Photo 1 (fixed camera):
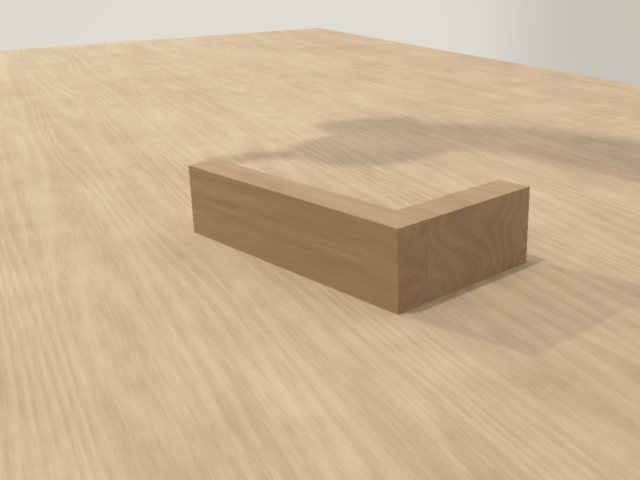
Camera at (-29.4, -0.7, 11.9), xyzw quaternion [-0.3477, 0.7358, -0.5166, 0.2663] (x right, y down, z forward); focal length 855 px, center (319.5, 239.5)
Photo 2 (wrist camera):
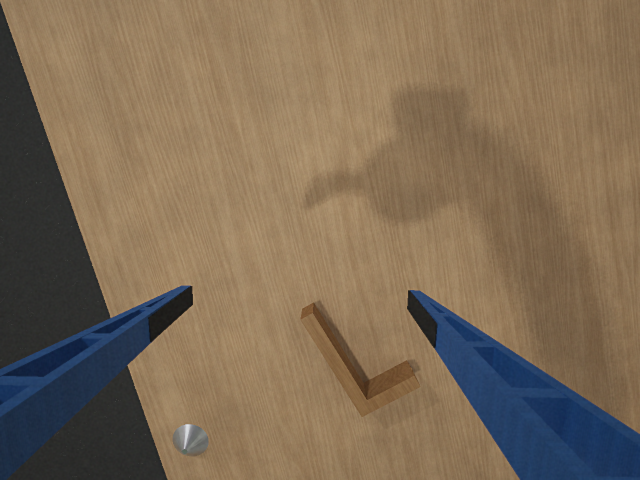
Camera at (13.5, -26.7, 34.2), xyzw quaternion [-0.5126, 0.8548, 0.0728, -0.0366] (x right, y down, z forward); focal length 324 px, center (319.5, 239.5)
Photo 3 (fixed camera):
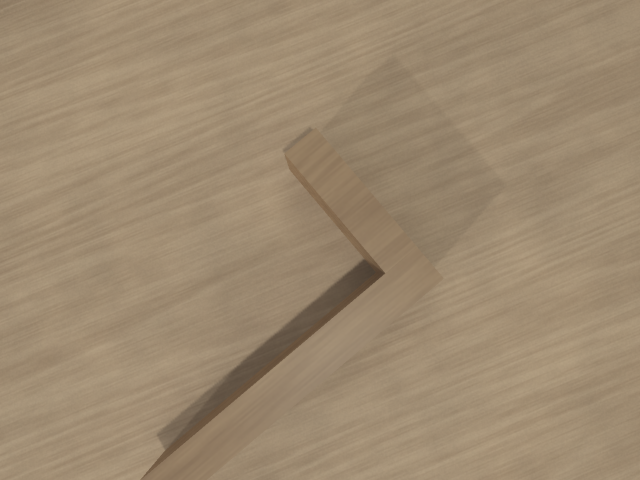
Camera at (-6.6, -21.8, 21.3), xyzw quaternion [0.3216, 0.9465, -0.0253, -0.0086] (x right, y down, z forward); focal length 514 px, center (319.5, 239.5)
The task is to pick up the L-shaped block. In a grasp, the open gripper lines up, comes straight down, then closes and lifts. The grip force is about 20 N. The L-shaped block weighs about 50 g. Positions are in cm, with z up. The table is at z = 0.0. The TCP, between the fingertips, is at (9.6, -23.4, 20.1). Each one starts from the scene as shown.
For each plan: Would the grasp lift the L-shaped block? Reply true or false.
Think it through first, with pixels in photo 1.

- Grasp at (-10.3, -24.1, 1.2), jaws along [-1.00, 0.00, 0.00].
Open fingertips: (417, 219) and (632, 286)
Their height above the table: 1.2 cm
Way in: clear.
The fingers overlap it by 1.8 cm from their tips.
Width at the pads: 1.5 cm
Once gripped, the pads press on it head-on.
Weight: about 50 g
Center of mass: (344, 229), 5.2 cm horizontally from the middle of where it's gripped
The pads can hold that.
Answer: true

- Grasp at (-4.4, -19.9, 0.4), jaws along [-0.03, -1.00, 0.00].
Open fingertips: (212, 287) and (414, 230)
Their height above the table: 0.4 cm
Way in: clear.
The fingers overlap it by 2.7 cm from their tips.
Width at the pads: 1.4 cm
Once gripped, the pads press on it head-on.
Weight: about 50 g
Center of mass: (344, 229), 1.3 cm horizontally from the middle of where it's gripped
The pads can hold that.
Answer: true
